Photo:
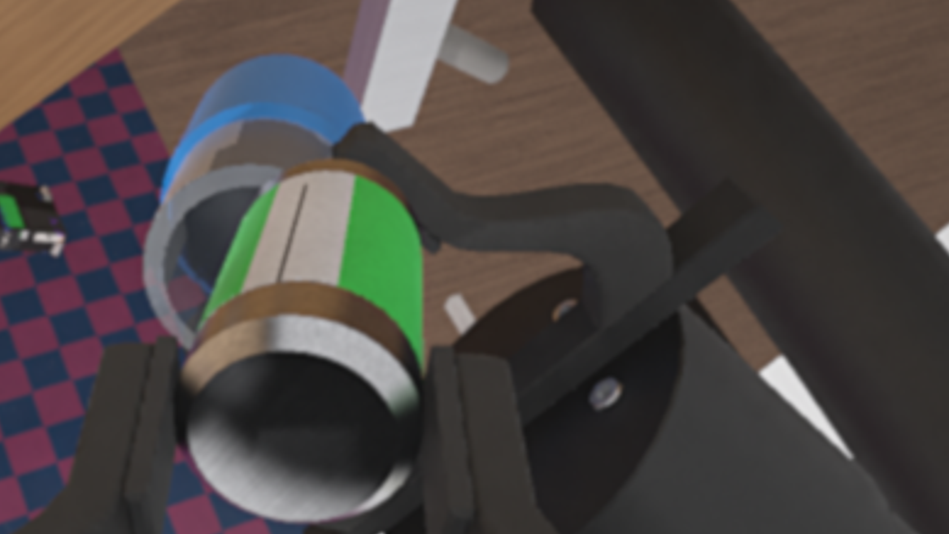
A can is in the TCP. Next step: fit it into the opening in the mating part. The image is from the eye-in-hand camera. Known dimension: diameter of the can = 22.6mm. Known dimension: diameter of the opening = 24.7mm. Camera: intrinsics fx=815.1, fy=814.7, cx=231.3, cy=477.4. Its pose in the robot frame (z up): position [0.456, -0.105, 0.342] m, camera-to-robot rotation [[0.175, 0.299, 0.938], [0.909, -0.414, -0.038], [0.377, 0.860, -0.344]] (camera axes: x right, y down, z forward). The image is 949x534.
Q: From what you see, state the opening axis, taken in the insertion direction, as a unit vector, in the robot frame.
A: [0.55, 0.33, -0.77]
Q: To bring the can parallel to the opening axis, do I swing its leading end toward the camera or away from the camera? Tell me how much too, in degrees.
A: away, 0.3 deg
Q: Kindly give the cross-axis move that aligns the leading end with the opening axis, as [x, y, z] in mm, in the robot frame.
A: [3.9, -10.8, -1.9]
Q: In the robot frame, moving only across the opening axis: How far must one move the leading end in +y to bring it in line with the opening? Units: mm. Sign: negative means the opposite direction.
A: -11
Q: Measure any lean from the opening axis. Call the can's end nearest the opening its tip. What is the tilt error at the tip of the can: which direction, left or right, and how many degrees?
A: Right, 3.4°
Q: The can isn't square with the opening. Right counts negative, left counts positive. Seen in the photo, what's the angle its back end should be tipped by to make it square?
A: -3.4°
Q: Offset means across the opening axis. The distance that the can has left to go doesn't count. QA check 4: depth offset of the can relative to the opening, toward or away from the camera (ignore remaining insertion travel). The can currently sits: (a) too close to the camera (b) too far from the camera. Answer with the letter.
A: a
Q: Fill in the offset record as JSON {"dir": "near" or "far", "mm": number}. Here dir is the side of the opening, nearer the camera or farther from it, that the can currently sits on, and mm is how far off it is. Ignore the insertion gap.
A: {"dir": "near", "mm": 7}
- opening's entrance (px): (252, 277)
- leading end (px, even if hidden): (329, 244)
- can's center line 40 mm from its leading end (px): (294, 426)
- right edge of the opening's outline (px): (343, 288)
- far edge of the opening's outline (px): (244, 355)
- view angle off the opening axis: 26.1 deg
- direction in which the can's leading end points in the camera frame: [0.17, -0.63, 0.76]
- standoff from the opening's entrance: 2 mm
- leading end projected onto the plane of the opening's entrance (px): (330, 237)
